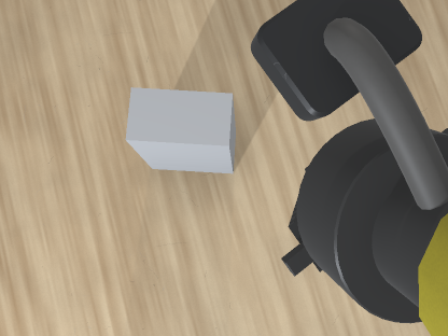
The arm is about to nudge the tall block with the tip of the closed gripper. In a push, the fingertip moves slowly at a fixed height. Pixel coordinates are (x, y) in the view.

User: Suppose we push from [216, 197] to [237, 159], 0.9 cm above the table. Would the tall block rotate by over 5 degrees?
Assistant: Yes.
